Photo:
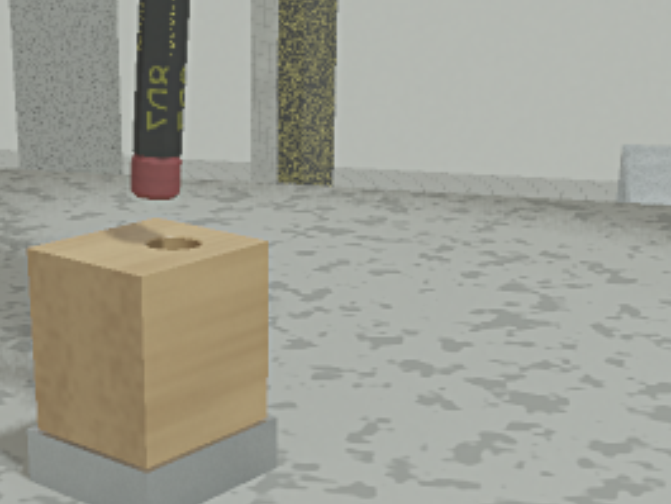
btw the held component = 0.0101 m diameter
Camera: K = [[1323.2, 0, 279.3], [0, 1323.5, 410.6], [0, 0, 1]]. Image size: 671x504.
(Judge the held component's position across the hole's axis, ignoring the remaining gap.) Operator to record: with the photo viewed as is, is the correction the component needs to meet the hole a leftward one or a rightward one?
Rightward
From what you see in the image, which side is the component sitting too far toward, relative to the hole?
The left
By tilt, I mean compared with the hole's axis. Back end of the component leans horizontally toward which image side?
Right
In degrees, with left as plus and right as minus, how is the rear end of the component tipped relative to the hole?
-4°
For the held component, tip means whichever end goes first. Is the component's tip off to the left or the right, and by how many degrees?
The left, 4°
